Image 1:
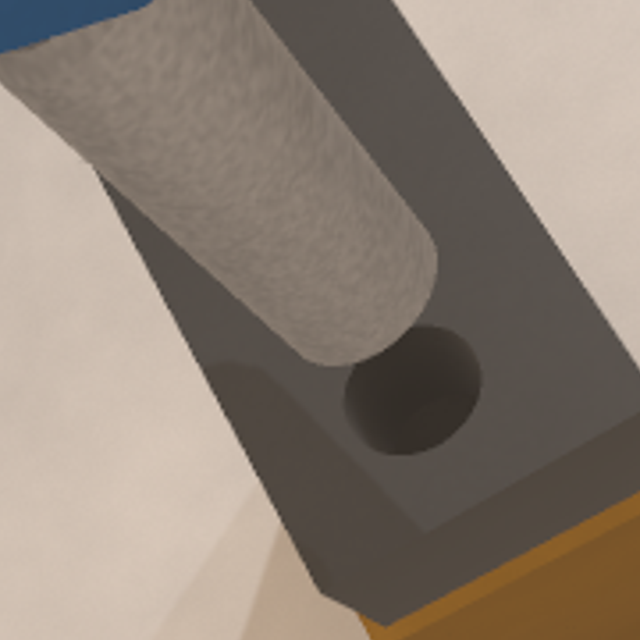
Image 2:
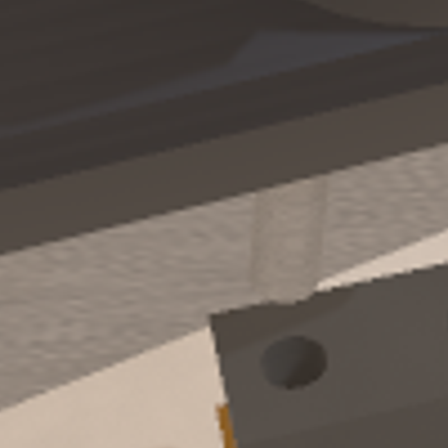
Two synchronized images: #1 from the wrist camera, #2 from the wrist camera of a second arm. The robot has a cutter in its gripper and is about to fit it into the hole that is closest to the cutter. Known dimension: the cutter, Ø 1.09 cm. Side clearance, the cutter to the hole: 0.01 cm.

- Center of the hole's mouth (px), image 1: x=410, y=390
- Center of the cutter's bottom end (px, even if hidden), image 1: x=363, y=297
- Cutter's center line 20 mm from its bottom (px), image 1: x=221, y=143
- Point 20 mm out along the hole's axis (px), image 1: x=350, y=308
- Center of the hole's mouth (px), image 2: x=293, y=362
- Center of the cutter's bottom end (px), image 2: x=283, y=284
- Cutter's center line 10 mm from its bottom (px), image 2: x=287, y=233
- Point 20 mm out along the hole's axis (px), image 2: x=280, y=278
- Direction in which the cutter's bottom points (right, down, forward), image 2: [-0.15, 0.78, 0.60]
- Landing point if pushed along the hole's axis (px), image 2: x=296, y=366
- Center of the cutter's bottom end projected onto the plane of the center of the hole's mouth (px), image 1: x=420, y=380
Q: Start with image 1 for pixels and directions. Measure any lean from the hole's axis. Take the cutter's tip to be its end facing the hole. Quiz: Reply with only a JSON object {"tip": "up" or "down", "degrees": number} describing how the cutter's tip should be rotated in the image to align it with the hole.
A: {"tip": "up", "degrees": 8}
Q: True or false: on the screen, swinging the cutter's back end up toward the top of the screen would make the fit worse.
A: True
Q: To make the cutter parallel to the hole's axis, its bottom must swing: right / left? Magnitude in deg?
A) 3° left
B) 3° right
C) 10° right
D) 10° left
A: D
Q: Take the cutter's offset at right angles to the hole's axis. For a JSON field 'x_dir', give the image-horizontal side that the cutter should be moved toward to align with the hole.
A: left
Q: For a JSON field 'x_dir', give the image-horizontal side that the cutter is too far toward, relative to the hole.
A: right
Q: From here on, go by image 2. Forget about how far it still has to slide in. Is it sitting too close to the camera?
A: Yes
